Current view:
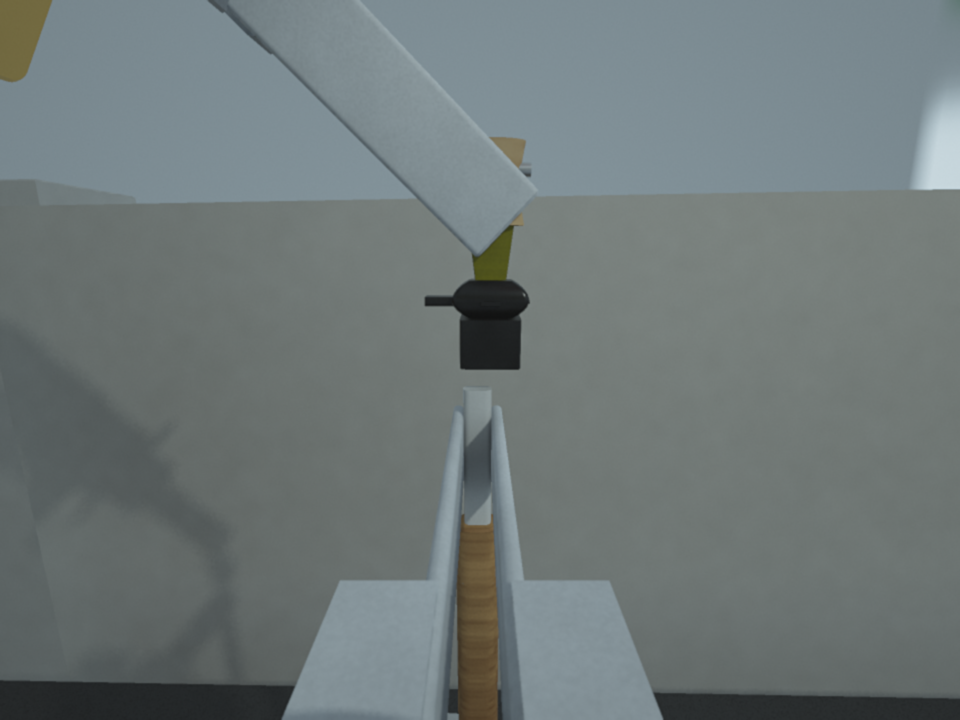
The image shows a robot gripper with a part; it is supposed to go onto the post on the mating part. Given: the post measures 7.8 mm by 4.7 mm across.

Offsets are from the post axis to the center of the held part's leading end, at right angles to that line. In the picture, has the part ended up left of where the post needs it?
No
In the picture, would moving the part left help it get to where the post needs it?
Yes
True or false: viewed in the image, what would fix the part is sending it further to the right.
False
